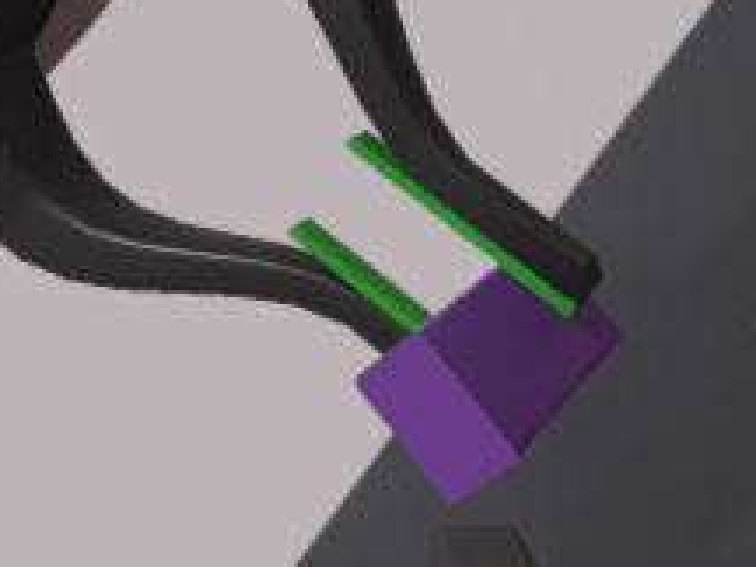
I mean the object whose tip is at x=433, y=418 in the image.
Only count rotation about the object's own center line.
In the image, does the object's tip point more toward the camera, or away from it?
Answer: toward
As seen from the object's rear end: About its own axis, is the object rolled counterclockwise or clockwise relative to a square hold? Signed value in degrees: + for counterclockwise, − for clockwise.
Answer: +13.9
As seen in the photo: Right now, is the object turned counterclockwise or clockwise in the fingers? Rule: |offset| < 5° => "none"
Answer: clockwise
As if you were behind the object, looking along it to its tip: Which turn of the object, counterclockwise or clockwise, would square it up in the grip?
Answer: clockwise
